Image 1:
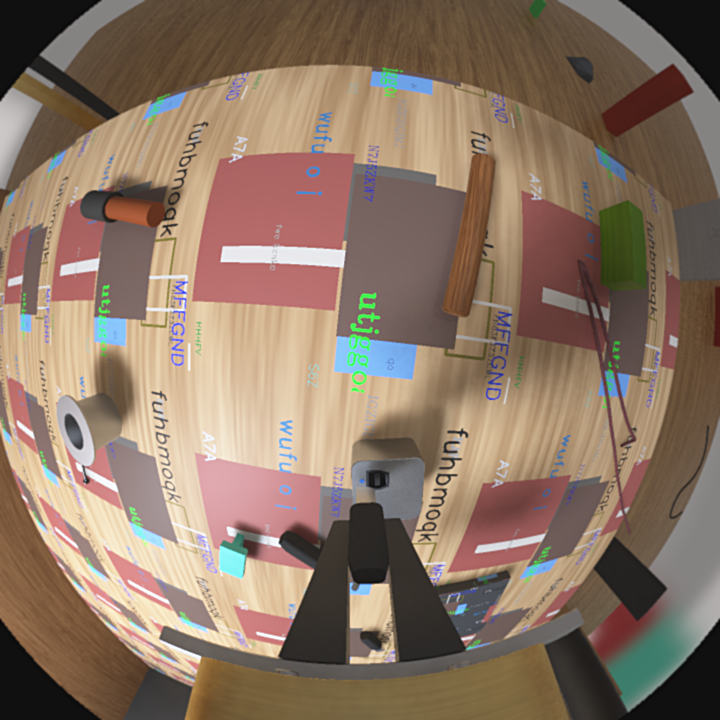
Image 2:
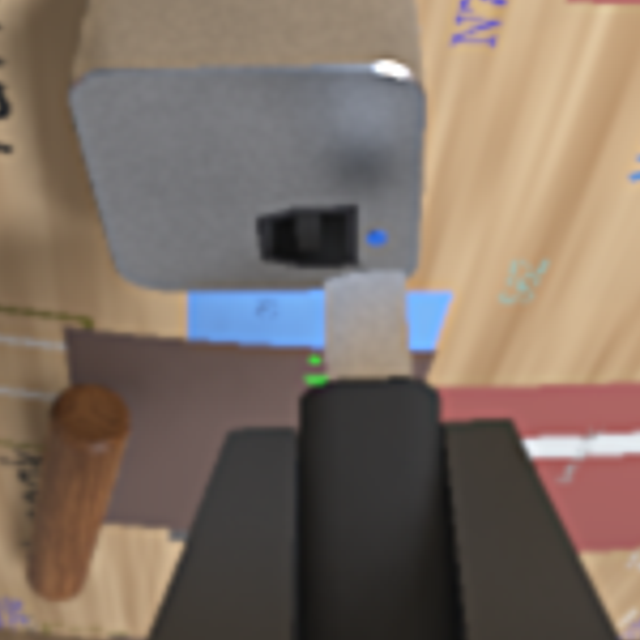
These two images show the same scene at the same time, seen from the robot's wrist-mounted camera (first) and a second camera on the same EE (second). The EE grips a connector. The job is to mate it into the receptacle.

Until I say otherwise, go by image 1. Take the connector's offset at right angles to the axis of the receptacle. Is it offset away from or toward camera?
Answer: Away

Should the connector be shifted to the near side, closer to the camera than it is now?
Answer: Yes

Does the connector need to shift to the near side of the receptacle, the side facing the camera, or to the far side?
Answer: near

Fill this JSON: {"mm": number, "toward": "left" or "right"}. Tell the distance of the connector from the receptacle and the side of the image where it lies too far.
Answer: {"mm": 5.4, "toward": "left"}

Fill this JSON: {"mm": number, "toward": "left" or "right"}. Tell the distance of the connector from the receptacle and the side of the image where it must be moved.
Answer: {"mm": 5.4, "toward": "right"}
